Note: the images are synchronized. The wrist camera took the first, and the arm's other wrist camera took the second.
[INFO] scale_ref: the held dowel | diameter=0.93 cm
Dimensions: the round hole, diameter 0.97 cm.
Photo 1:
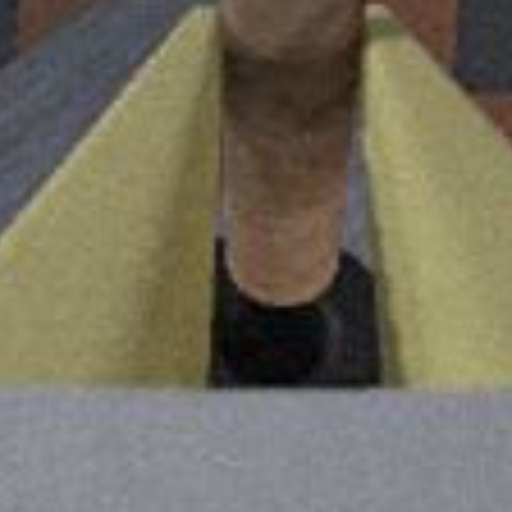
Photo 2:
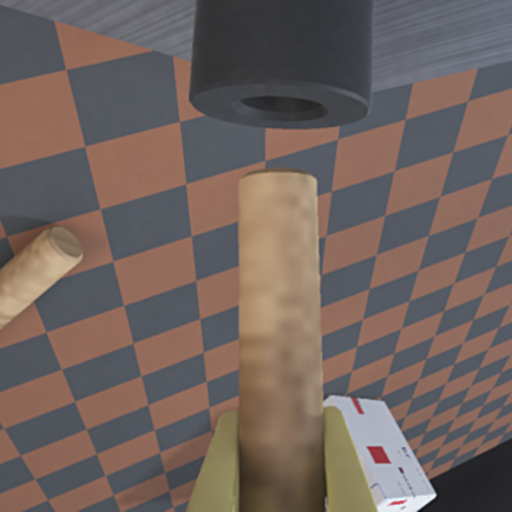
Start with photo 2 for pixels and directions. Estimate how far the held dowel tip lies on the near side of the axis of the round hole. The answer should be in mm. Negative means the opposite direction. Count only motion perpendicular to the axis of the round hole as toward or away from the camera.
-3.2
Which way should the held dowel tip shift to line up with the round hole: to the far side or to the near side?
near side
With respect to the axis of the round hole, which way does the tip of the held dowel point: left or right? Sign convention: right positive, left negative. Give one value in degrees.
-4
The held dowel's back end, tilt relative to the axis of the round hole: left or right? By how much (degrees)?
4° right
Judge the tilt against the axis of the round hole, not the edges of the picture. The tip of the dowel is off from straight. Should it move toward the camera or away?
toward
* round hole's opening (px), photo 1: (274, 331)
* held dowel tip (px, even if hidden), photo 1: (282, 258)
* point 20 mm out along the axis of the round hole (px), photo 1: (295, 215)
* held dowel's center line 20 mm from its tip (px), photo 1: (287, 146)
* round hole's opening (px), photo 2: (280, 109)
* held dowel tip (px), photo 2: (277, 176)
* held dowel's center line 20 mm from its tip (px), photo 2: (280, 348)
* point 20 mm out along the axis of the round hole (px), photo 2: (272, 281)
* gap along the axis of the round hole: 7.4 mm
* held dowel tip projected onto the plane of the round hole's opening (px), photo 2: (280, 116)
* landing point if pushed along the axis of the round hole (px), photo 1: (275, 299)
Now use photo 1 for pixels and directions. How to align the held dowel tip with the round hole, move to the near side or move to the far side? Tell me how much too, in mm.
3.2 mm to the near side
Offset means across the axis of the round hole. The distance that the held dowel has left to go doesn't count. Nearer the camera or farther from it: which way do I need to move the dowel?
Nearer the camera.
